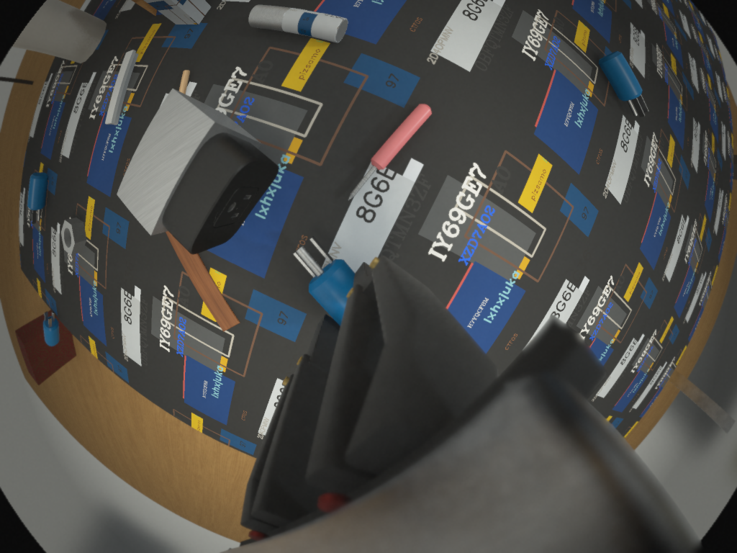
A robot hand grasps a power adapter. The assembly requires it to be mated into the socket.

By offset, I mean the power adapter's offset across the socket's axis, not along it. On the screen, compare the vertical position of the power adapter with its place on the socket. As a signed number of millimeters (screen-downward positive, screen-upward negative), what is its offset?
-6.8 mm
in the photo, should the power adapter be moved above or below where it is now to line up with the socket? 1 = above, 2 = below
2
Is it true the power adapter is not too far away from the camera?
No
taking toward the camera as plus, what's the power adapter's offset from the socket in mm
-6.7 mm
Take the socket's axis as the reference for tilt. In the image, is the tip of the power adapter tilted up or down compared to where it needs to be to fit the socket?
up
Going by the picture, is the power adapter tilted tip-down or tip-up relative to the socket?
tip-up
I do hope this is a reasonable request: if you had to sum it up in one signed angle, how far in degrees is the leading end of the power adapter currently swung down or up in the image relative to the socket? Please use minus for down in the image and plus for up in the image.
+9°
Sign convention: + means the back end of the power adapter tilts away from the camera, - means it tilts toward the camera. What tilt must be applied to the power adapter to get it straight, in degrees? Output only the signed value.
-3
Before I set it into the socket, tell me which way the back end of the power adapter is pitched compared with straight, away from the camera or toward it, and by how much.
Away from the camera by 3°
